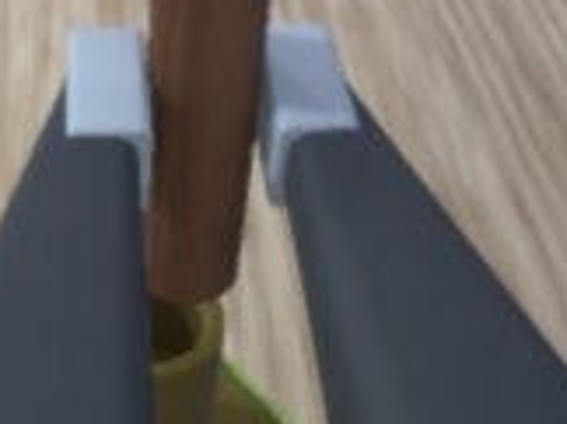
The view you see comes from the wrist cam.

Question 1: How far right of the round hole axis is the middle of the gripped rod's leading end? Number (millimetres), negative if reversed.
+4.8
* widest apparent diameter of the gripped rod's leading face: 101 px
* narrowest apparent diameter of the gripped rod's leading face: 73 px
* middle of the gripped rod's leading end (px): [188, 267]
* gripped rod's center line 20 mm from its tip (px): [196, 176]
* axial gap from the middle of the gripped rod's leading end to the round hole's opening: 15.1 mm
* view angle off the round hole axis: 39 degrees
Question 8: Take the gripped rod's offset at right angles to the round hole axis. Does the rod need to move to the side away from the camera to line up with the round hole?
Yes
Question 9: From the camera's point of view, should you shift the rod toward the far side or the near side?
The far side
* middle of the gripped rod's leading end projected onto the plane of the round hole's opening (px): [182, 327]
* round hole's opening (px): [153, 319]
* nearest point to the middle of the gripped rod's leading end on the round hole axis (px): [157, 259]
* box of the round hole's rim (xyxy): [102, 282, 204, 358]
